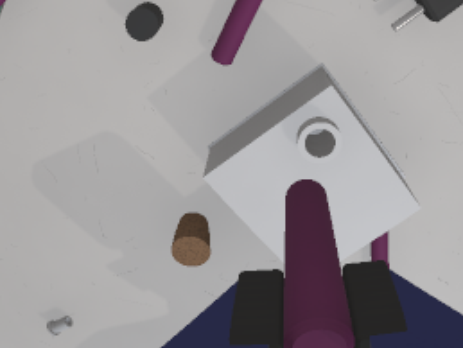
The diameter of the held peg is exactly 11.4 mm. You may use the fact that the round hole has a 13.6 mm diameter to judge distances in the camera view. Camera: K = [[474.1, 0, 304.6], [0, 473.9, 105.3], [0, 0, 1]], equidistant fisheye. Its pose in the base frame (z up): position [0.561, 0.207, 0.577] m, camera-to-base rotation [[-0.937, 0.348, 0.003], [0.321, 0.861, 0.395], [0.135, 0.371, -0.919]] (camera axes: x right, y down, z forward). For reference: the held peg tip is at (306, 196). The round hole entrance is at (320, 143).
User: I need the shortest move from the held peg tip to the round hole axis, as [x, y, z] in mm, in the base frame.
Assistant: [-6.8, 19.0, 1.7]

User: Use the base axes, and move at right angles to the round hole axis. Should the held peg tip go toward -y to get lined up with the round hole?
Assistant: No

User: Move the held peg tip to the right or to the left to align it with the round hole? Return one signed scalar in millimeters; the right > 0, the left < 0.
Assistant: 9.0

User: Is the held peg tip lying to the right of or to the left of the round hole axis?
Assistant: Left

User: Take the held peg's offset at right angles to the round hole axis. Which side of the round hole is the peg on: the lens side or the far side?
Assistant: the lens side

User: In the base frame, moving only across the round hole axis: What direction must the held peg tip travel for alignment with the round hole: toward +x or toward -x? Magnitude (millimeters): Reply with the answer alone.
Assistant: -x, 6.8 mm

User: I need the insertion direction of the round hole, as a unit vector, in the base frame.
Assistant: [-0.02, 0.08, -1.00]

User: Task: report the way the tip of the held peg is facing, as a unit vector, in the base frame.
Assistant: [-0.04, 0.20, -0.98]

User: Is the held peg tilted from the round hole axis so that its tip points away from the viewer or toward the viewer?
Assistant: Away

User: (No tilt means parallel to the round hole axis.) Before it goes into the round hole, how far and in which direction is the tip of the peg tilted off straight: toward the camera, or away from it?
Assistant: 7° away from the camera

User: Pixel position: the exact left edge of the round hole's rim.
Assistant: (305, 147)

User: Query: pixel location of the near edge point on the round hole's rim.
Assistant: (316, 129)

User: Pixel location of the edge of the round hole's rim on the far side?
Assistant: (323, 156)

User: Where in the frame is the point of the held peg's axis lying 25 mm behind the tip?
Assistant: (309, 238)

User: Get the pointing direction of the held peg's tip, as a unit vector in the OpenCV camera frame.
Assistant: [-0.03, -0.21, 0.98]

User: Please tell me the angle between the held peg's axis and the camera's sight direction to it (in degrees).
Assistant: 23°

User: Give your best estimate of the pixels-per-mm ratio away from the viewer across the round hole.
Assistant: 2.1

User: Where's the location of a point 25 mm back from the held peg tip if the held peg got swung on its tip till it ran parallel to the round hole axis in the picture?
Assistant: (315, 247)

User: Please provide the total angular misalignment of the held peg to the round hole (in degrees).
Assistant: 7°
